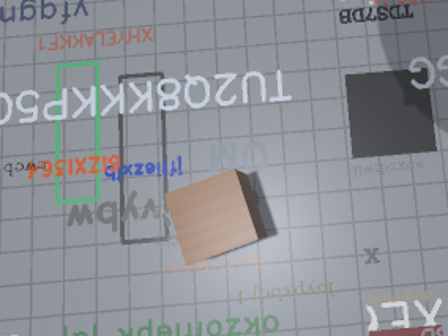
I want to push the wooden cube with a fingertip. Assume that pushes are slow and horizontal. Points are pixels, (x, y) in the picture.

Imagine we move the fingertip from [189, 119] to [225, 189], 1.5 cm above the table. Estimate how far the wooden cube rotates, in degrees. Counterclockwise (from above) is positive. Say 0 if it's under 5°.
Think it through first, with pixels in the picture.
In the picture, it goes mostly down.
The center of mass is at [219, 216].
The push's line passes right of the center of mass.
Pushing down, right of the center of mass, turns it clockwise.
Answer: -18
